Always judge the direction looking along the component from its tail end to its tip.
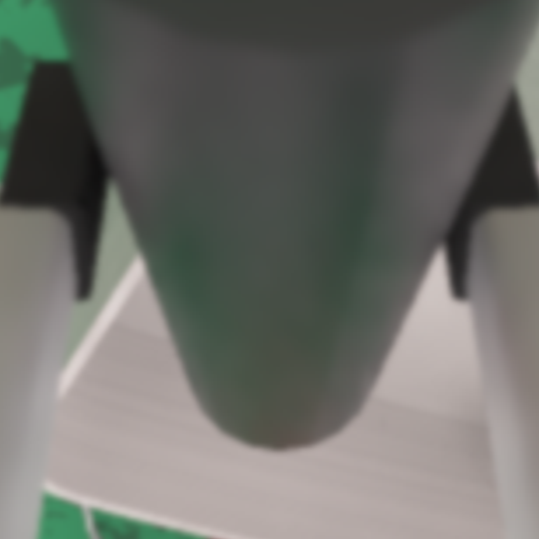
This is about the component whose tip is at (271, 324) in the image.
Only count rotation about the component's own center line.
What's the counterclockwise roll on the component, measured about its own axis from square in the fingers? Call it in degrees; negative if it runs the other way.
17
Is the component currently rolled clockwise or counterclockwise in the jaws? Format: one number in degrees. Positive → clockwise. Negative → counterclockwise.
-17
